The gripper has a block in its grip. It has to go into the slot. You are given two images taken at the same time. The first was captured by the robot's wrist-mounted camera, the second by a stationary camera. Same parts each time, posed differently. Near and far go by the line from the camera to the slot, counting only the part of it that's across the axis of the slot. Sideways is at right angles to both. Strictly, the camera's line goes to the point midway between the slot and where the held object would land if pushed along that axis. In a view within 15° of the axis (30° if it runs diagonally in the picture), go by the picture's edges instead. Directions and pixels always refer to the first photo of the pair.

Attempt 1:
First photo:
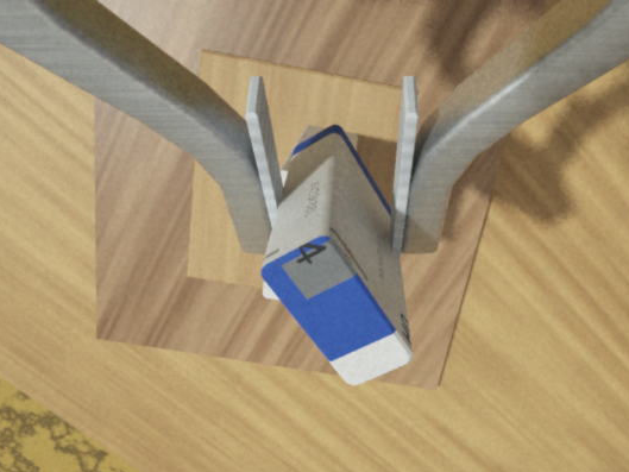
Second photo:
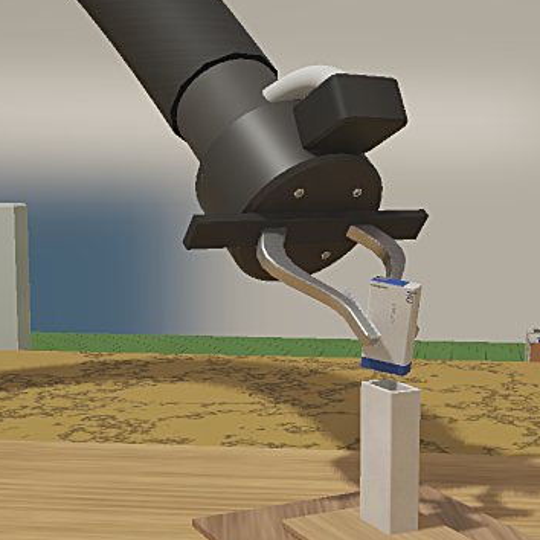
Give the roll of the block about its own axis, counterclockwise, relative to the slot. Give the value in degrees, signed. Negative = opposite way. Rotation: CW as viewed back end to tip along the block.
40

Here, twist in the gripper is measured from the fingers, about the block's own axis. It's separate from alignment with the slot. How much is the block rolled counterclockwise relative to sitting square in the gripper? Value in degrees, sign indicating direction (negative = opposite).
30

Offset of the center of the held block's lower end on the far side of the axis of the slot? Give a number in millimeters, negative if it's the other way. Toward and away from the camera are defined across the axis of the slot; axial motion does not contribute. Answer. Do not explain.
-14.1

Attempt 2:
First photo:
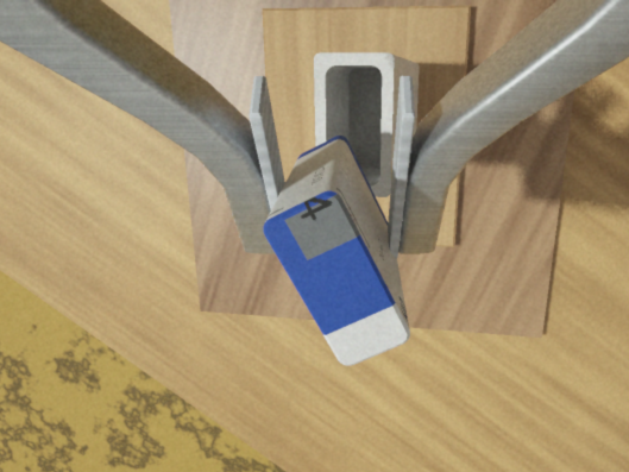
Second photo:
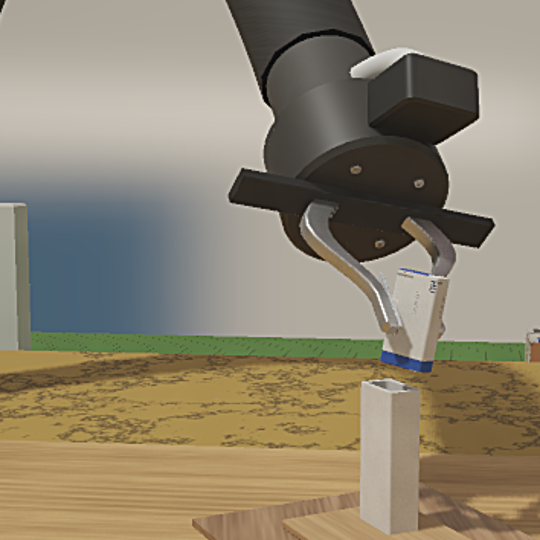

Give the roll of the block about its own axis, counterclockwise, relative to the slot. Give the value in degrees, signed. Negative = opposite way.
26

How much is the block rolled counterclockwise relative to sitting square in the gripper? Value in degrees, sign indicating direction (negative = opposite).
26

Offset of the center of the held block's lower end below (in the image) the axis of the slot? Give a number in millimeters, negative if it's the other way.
11.7

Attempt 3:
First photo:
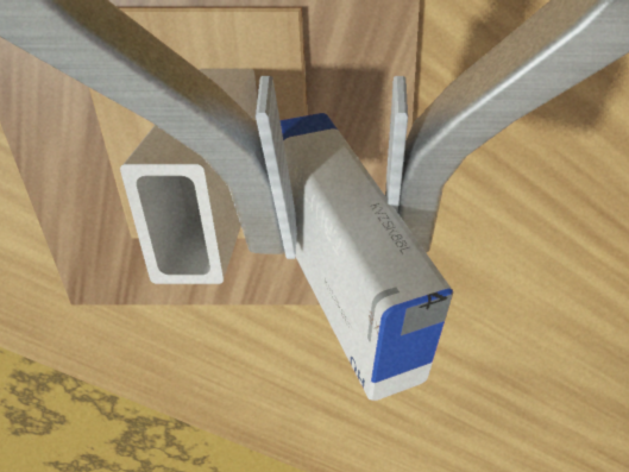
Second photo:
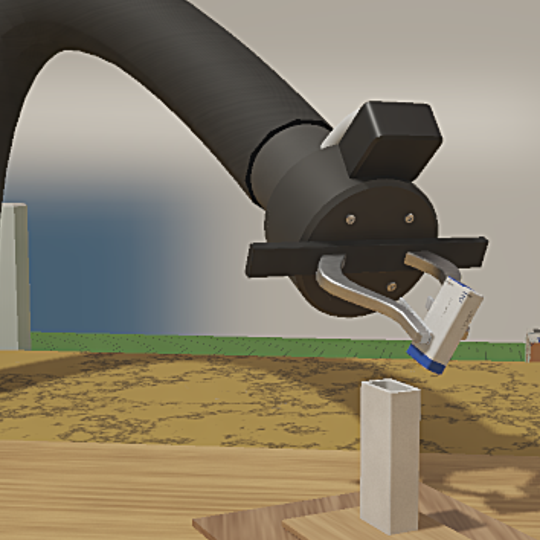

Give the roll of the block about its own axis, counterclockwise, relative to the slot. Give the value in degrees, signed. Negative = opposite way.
-1

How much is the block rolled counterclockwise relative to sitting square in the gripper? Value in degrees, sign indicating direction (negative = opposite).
-4

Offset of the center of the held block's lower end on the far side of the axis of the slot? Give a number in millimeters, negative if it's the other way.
-24.4
